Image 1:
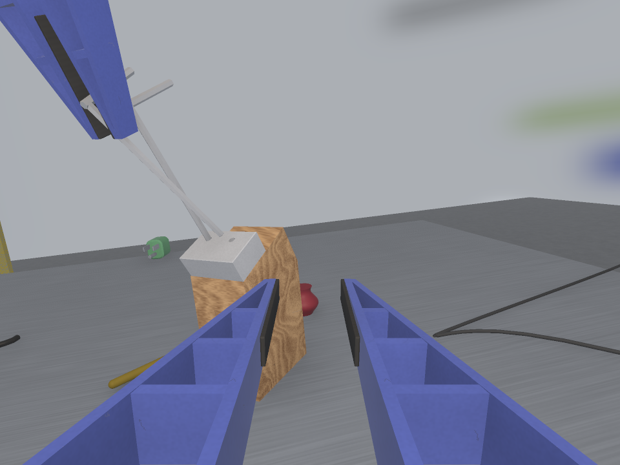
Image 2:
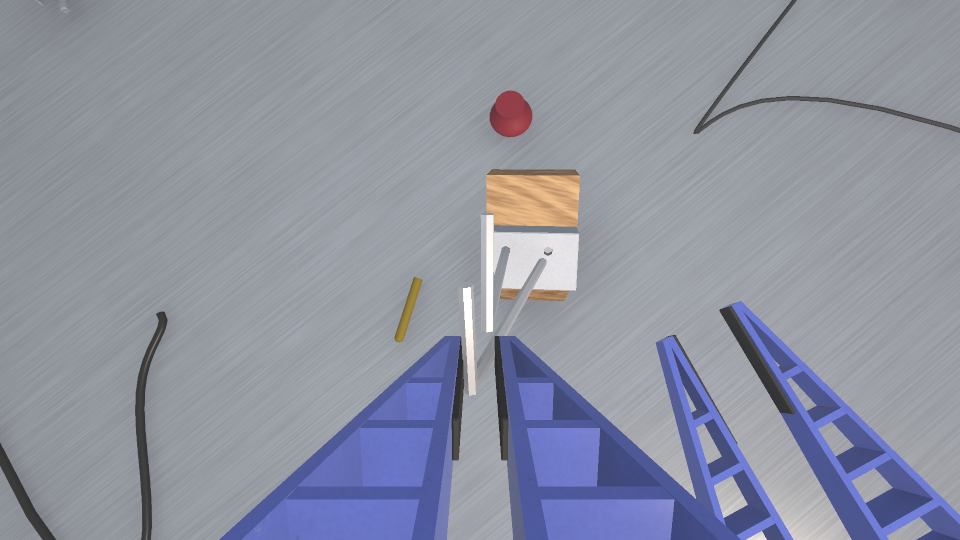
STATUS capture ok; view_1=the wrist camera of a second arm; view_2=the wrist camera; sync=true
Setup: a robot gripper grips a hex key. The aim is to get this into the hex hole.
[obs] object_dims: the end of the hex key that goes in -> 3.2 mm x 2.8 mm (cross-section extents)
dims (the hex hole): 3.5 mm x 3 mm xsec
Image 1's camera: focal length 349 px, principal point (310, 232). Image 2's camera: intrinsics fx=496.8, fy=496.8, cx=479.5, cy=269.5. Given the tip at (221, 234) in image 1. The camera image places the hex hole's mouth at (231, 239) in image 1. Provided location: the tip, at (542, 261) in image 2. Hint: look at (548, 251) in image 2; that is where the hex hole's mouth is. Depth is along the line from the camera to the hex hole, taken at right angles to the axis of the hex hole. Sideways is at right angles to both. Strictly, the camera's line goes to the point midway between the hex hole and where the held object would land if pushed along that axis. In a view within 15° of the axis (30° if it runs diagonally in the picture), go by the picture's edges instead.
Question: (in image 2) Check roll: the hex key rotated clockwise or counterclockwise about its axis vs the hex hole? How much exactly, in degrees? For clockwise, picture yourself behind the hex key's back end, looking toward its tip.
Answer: Can't tell exactly from this view: somewhere between 5° clockwise and 22° counterclockwise. I'd look again from closer, or from another side.
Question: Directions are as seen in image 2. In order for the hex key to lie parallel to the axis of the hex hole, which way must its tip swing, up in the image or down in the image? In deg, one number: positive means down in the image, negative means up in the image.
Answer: 8
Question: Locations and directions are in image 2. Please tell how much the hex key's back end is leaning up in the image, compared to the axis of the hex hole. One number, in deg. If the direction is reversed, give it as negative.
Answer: -8
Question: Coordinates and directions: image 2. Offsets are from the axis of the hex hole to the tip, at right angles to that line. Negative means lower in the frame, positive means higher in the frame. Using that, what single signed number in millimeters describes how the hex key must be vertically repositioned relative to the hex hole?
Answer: +2 mm
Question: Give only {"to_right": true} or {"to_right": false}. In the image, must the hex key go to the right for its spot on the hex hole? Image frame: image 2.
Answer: {"to_right": true}
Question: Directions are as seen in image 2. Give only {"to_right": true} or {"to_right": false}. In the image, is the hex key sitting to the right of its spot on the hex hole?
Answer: {"to_right": false}
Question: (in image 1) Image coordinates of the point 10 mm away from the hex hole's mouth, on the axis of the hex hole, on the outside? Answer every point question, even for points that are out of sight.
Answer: (222, 223)
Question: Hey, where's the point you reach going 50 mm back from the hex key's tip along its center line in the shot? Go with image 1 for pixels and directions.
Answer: (137, 152)
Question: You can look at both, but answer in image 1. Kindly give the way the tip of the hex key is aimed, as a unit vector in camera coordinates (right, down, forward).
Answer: [0.54, 0.66, 0.52]
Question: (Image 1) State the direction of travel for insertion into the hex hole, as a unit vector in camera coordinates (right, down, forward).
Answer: [0.30, 0.77, 0.56]
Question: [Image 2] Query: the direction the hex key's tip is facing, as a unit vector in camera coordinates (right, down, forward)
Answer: [0.33, -0.40, 0.85]
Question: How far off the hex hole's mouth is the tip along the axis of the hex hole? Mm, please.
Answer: 5 mm
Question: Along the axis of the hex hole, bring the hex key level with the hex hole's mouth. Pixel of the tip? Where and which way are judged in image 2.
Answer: (542, 257)
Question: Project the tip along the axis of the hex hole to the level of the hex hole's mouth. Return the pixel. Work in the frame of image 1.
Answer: (226, 243)
